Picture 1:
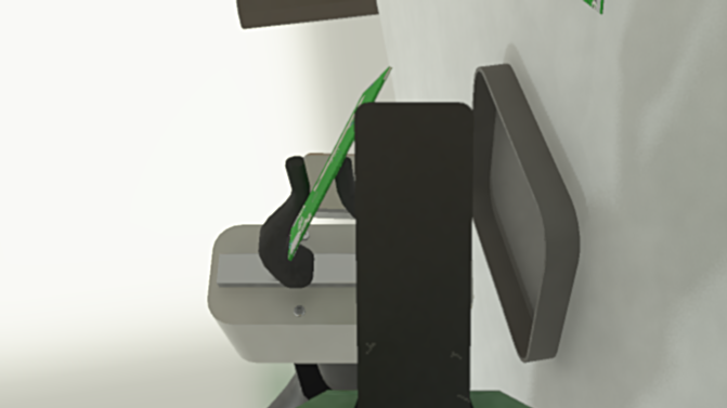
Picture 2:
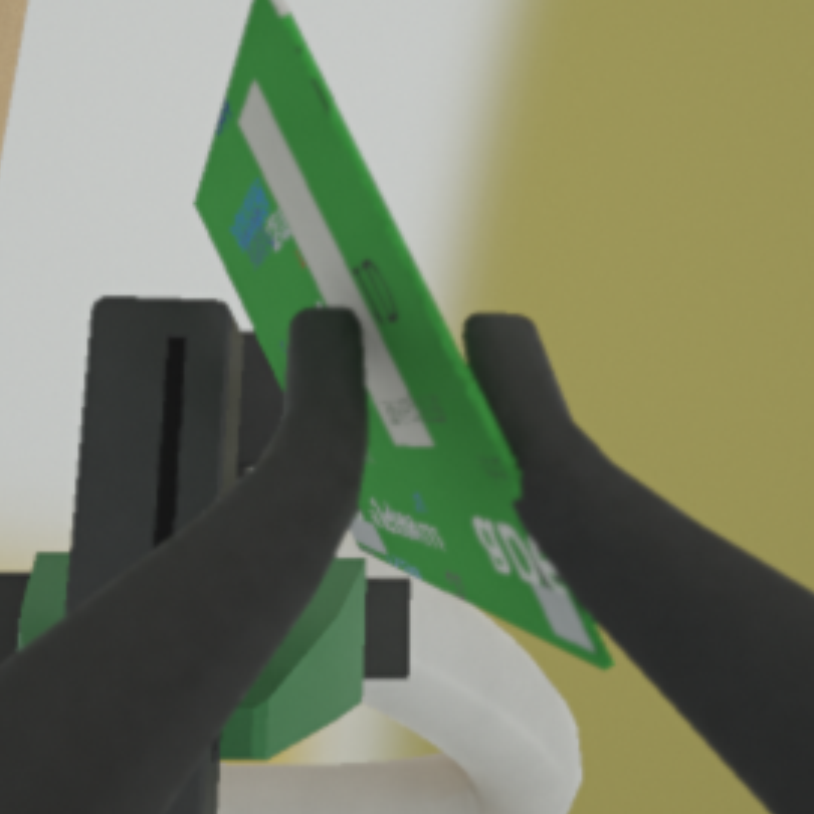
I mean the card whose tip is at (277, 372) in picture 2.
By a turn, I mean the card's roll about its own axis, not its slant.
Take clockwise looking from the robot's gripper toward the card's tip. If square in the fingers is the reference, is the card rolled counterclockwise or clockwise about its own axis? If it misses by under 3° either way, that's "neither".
counterclockwise
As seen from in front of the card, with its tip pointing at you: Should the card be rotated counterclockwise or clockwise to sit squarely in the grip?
counterclockwise
